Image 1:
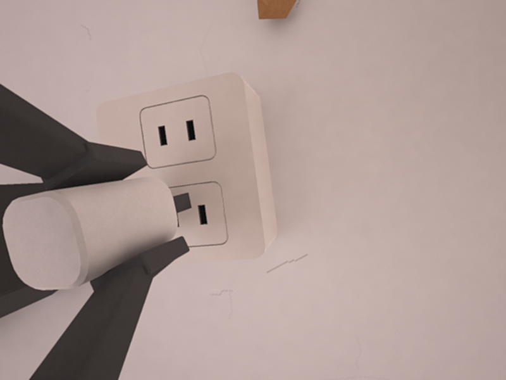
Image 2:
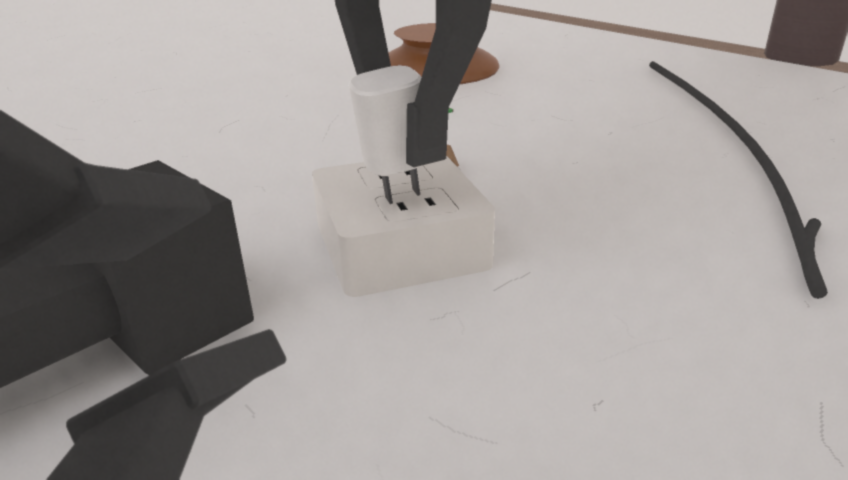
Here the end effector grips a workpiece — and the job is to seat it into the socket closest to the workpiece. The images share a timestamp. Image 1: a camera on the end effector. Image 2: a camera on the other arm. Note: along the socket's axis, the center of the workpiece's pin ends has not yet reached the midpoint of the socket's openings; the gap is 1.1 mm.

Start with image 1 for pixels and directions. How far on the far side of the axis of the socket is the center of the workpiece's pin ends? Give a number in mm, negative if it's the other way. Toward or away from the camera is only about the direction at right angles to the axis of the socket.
+3
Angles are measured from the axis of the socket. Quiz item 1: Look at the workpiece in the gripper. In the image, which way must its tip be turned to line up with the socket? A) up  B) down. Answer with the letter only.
B
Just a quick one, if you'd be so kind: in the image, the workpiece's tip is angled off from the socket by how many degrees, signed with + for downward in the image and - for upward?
-3°
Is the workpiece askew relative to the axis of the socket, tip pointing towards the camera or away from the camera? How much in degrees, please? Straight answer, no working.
Towards, 7 degrees
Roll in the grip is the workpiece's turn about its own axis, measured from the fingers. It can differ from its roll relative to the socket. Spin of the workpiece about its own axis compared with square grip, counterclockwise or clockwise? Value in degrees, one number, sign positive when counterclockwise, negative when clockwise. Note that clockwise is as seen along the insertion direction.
-18
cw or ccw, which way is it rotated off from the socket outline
ccw
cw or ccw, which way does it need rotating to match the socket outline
cw
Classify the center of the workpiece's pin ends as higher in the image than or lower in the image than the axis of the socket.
Higher
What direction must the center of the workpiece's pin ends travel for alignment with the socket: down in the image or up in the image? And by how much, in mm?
Down, 7 mm
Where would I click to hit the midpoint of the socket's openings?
(188, 216)
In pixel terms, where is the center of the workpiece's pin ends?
(176, 202)
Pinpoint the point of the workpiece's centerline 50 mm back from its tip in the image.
(55, 239)
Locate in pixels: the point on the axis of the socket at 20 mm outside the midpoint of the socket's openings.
(161, 225)
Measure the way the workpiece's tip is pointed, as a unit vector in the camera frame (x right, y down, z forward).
[0.35, -0.14, 0.93]
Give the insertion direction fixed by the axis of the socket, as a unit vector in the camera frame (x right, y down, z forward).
[0.25, -0.07, 0.97]
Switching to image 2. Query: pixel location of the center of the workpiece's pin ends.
(403, 196)
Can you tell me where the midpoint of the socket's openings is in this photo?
(416, 203)
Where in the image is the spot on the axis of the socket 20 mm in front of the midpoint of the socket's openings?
(414, 160)
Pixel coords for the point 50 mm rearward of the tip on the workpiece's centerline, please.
(385, 87)
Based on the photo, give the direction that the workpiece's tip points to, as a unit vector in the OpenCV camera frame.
[0.10, 0.80, 0.59]
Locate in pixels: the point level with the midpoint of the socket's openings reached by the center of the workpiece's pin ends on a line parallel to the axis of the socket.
(403, 199)
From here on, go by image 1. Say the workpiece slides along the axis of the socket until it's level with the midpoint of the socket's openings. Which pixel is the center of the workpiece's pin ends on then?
(177, 202)
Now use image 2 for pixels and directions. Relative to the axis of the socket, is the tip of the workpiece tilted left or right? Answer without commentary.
Right
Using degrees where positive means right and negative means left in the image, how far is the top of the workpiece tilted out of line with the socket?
-6°
